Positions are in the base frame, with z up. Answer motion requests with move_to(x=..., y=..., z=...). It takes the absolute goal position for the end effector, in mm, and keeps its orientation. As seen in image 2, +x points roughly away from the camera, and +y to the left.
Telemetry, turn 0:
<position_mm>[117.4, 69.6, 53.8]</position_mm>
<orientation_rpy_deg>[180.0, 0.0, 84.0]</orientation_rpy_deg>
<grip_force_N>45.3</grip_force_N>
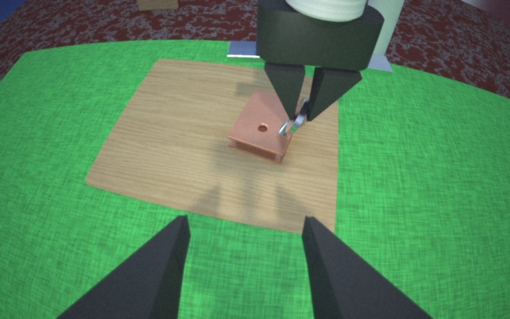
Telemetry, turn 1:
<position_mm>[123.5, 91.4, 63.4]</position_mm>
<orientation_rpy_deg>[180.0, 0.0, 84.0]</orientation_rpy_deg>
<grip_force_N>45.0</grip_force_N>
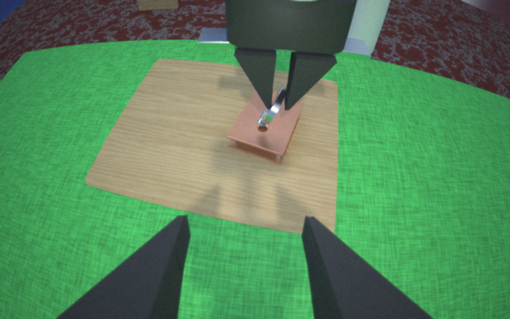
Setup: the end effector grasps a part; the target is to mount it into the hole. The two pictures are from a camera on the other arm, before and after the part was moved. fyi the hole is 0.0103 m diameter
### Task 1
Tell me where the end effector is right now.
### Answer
[123.5, 91.4, 63.4]
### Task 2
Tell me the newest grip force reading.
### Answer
45.0 N
